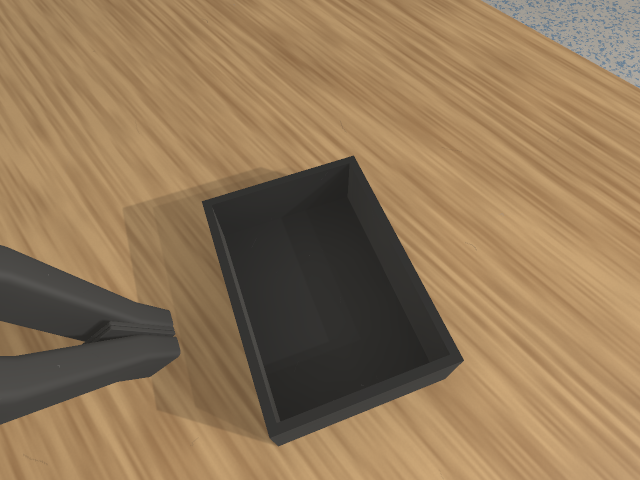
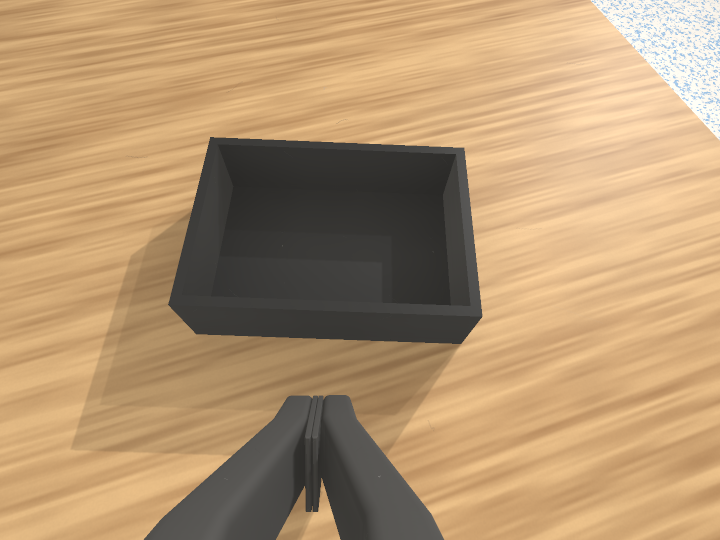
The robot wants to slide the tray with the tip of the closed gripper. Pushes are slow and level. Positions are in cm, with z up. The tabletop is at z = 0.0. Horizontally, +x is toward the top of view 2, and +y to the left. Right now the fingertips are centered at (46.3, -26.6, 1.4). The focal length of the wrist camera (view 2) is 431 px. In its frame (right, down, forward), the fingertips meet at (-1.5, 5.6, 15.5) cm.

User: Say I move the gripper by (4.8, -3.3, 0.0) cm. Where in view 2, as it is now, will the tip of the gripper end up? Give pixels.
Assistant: (404, 302)

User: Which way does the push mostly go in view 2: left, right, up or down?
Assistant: up

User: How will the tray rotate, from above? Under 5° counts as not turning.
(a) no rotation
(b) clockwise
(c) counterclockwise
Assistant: c

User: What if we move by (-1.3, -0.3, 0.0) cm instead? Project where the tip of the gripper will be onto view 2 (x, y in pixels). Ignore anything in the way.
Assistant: (326, 466)

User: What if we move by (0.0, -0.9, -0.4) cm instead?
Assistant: (344, 427)

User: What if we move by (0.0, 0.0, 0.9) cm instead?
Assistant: (317, 422)

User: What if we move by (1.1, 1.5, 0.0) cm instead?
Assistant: (280, 394)
